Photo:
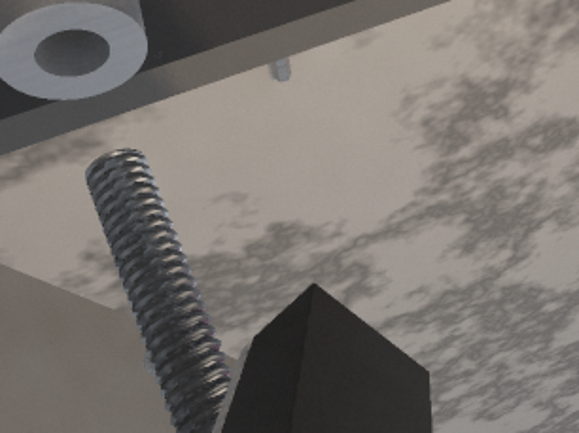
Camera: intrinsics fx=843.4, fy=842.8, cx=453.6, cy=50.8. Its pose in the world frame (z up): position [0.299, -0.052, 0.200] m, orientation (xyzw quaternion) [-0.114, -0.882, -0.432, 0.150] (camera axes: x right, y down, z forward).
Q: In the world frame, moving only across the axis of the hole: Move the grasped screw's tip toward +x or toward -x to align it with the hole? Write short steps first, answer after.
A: Move to the right ≈ -2.3 mm, along [-0.95, 0.30, 0.00]
Move further from the camera ≈ -1.9 mm, along [0.30, 0.95, 0.00]
x: -2.3 × -0.95 + -1.9 × 0.3 = 1.6 mm
=> +x
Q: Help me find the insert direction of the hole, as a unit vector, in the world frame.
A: [0.00, 0.00, -1.00]
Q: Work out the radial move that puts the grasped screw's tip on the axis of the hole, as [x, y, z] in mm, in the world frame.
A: [1.6, -2.5, 0.0]
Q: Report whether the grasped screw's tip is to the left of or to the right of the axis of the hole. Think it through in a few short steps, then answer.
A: Tip at (115, 166), hole at (73, 53)
Gap along the axis ≈ 13.7 mm
Pushed straight in, it lands at (98, 62)
Its miss has a component of 23.8 px to the right
Scale that way ≈ 10.31 px/mm
Offset = 23.8 / 10.31 = 2.3 mm
=> Right
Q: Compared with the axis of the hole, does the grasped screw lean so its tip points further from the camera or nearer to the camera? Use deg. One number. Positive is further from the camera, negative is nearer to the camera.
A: -1
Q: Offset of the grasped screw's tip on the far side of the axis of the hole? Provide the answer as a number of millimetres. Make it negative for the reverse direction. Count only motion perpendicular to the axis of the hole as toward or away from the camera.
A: 1.9
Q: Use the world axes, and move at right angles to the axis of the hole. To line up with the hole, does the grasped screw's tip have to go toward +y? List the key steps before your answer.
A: Move to the right ≈ -2.3 mm, along [-0.95, 0.30, 0.00]
Move further from the camera ≈ -1.9 mm, along [0.30, 0.95, 0.00]
y: -2.3 × 0.3 + -1.9 × 0.95 = -2.5 mm
=> No
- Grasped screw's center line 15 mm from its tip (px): (164, 297)
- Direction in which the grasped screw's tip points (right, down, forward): [-0.49, -0.71, 0.50]
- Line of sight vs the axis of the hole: 47 degrees
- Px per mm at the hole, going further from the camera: 6.5
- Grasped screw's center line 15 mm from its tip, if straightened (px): (137, 304)
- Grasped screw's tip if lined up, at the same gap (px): (87, 159)
